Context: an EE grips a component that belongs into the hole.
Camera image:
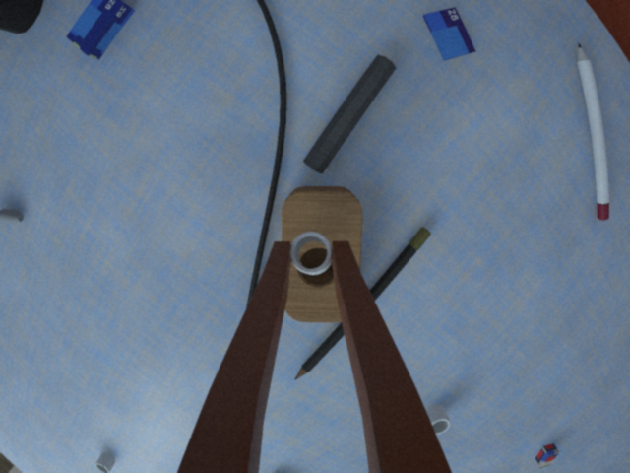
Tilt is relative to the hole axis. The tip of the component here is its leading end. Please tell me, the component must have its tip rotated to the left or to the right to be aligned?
To the left.
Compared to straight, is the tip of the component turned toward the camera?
No
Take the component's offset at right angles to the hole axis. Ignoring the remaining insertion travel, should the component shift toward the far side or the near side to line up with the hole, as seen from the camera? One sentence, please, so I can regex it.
It should shift toward the far side.
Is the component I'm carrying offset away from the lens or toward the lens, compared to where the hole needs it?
It's offset toward the lens.
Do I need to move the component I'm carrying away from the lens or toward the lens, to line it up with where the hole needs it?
I need to move it away from the lens.
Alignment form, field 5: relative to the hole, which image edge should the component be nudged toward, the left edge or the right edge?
Right edge
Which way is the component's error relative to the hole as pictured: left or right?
Left
